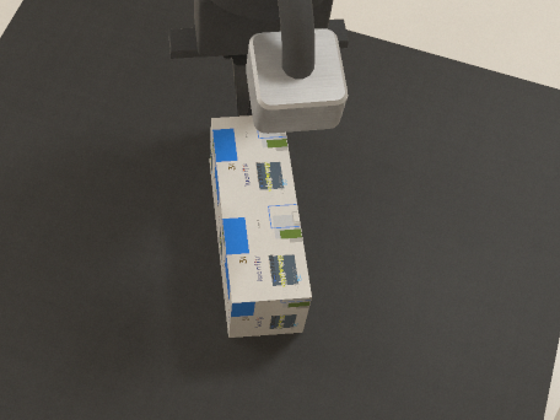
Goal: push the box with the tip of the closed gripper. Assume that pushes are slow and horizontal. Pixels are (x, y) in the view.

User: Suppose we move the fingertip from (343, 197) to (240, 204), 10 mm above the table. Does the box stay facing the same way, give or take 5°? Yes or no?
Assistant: No
